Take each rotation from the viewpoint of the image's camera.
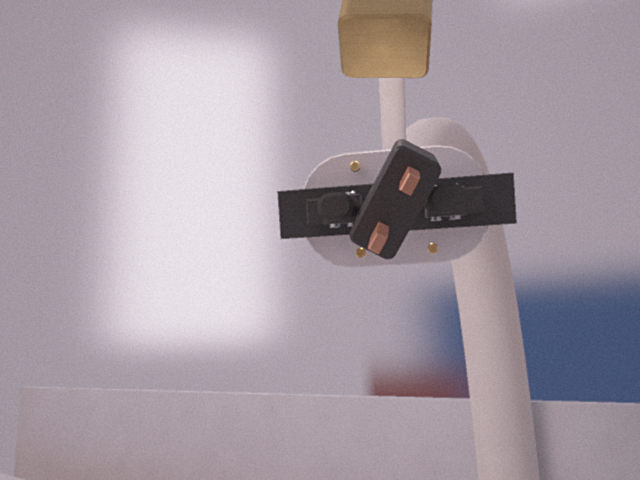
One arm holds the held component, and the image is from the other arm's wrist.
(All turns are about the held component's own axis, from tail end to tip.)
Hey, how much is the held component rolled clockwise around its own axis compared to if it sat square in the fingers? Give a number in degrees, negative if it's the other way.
32
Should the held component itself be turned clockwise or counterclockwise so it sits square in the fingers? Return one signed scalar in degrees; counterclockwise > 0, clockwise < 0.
32
